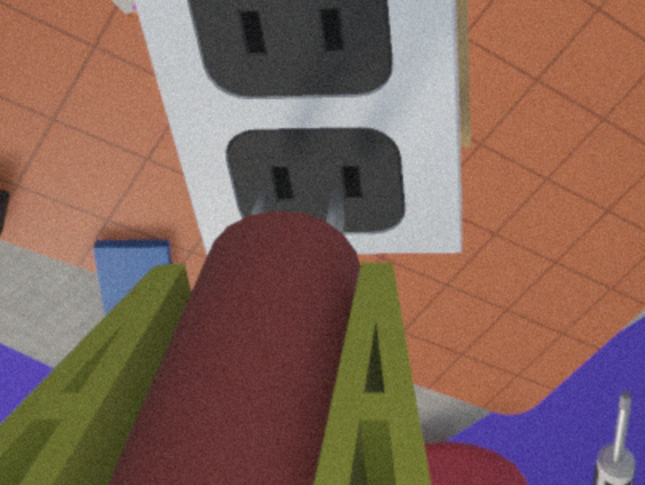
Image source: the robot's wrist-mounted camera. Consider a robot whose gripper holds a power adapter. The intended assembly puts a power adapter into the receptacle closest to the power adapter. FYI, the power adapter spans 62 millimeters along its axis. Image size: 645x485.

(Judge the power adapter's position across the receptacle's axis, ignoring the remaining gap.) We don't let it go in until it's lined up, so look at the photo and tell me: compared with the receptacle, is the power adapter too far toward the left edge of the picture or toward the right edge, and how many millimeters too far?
Toward the left edge, 1.6 mm

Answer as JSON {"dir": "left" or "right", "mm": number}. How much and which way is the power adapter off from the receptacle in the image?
{"dir": "left", "mm": 1.6}

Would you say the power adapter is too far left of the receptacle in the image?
Yes

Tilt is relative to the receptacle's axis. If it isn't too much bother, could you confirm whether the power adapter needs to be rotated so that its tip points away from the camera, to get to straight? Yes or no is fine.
No

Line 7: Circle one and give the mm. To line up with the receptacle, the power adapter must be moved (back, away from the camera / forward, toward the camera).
Forward, toward the camera, 0.7 mm

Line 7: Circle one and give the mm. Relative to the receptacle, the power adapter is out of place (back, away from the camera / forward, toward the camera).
Back, away from the camera, 0.7 mm

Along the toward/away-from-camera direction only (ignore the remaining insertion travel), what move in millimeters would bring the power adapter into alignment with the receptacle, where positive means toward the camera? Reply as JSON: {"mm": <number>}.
{"mm": 0.7}
